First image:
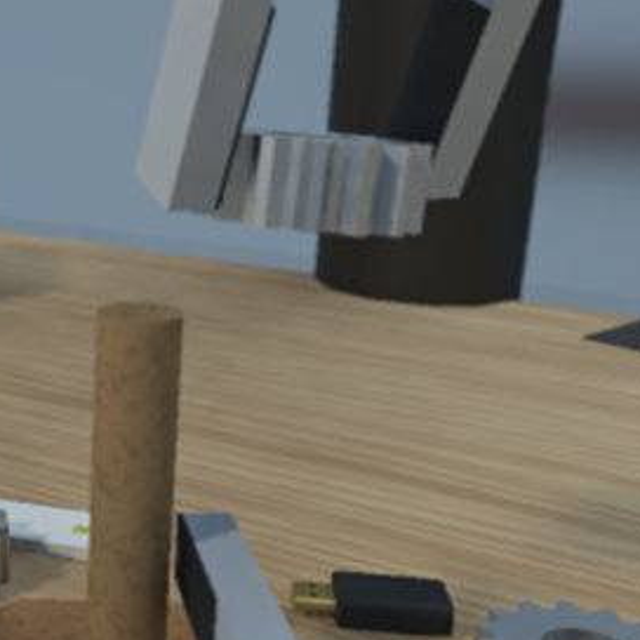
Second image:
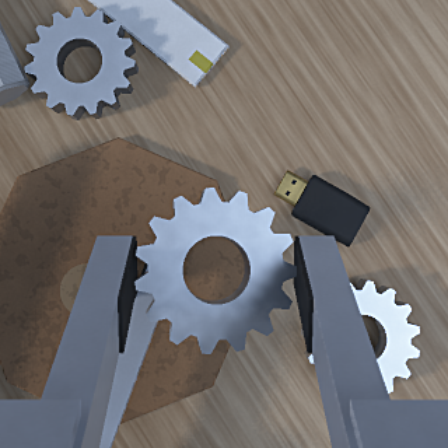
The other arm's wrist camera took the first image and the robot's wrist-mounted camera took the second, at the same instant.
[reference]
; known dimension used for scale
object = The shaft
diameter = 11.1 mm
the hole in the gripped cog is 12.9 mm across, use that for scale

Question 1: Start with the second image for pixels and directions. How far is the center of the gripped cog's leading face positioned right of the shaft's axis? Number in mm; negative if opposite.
27.0
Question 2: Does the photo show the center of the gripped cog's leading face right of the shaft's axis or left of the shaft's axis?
Right
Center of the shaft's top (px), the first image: (140, 312)
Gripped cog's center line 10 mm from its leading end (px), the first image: (311, 145)
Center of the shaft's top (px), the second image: (86, 290)
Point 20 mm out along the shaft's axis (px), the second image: (70, 297)
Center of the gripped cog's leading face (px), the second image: (212, 268)
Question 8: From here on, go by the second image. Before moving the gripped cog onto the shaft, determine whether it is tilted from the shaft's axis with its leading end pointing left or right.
Left
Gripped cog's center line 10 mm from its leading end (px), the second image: (216, 269)
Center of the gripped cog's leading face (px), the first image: (301, 219)
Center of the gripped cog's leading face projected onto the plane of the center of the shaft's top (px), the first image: (296, 289)
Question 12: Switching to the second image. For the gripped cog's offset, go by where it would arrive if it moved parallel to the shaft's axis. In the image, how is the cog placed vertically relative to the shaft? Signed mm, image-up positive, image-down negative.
+5.1 mm
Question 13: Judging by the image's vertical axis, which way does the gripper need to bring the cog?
Down
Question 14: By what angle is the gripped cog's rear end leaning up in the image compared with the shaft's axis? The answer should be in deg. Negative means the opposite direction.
1
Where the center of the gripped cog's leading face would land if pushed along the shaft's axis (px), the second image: (212, 265)
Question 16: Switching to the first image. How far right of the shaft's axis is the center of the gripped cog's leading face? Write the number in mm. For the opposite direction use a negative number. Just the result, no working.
20.3
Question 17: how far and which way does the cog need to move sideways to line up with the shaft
20.3 mm left
